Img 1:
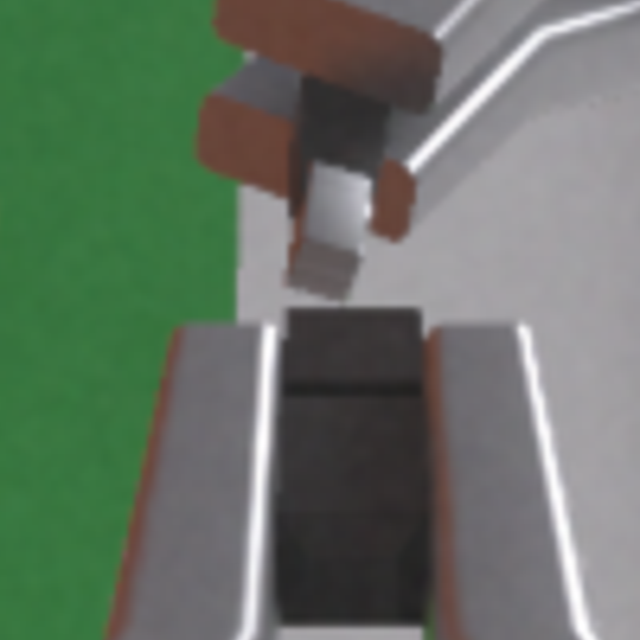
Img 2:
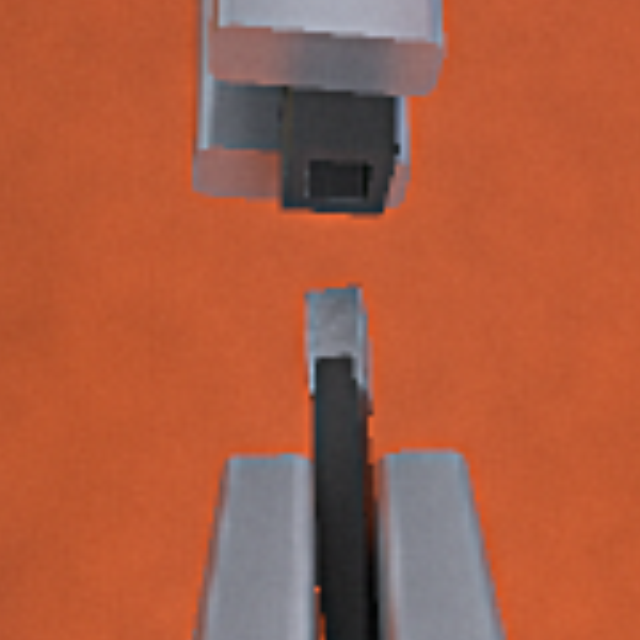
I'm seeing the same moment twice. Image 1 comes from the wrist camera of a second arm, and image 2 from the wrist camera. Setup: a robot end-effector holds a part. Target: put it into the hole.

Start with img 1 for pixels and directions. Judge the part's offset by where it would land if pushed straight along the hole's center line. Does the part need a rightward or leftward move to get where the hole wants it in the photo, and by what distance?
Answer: Rightward, 2.1 mm
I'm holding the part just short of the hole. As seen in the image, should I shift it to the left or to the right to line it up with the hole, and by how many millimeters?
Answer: To the right, 2.1 mm
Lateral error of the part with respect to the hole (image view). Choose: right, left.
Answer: Left
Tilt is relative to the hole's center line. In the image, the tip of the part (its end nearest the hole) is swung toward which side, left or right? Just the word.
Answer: left
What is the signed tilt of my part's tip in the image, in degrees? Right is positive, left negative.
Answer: -3°
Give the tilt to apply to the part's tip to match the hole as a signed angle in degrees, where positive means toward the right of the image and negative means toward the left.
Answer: +3°
